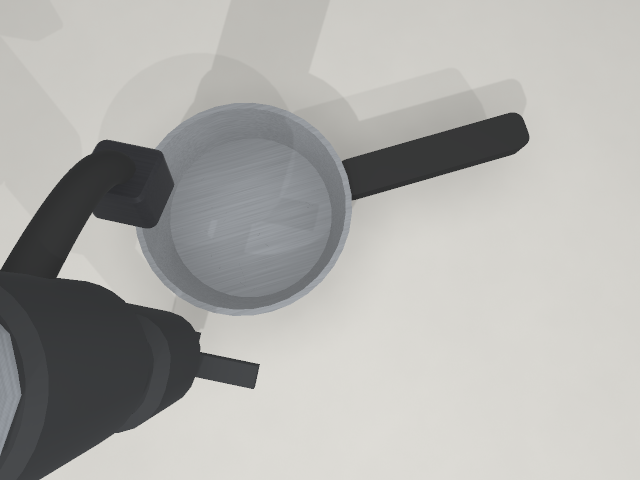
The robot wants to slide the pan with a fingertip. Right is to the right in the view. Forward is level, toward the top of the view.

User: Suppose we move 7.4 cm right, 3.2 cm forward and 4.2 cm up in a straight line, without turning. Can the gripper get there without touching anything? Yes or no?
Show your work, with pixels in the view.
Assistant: Path of the gripper's tip: (174, 340) to (297, 282)
Height above the table: 1.4 cm to 5.6 cm
After 2.4 cm, a finger hits the pan at (214, 312).
Answer: No
